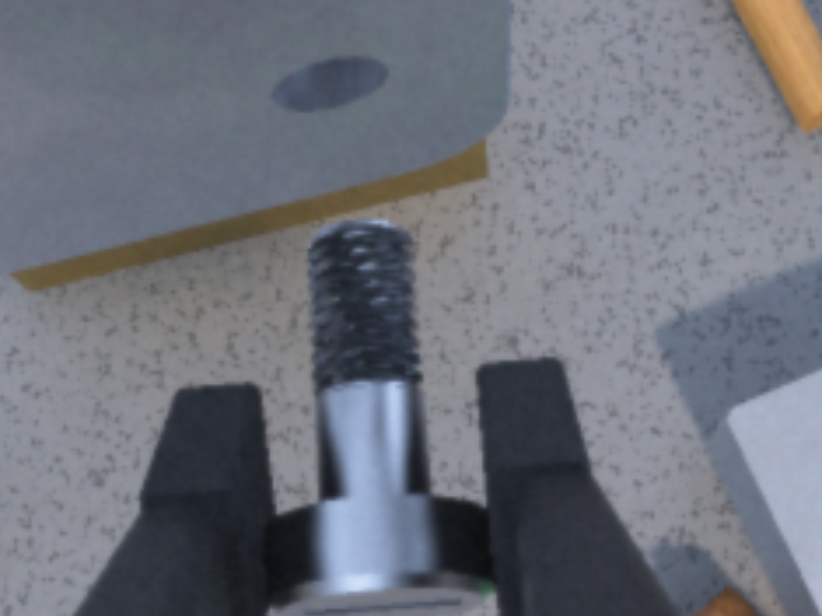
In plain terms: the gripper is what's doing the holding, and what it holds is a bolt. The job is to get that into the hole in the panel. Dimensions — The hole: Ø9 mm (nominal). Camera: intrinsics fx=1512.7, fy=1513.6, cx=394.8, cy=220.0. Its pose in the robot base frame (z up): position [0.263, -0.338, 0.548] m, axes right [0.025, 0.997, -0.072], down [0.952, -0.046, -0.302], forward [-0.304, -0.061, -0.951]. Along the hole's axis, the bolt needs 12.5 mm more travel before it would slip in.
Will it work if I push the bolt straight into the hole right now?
Not yet. Swing the bolt's tail end 9° to the right and 6° away from the viewer, pivoting on its tip. Move the bolt 0.7 mm to the right. Then slide it straight in.

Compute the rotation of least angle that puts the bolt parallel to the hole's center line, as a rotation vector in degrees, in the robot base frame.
[-1, 6, 9]

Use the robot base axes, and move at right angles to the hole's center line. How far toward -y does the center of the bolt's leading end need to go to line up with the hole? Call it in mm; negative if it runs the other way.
-0.6

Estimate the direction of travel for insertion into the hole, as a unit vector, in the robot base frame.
[-0.98, -0.21, 0.00]
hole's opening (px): [330, 85]
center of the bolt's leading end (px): [359, 239]
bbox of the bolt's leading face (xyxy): [306, 218, 411, 260]
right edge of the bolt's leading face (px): [411, 235]
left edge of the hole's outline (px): [272, 99]
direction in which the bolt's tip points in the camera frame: [-0.07, -0.91, 0.41]
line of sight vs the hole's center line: 66°
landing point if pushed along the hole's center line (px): [322, 86]
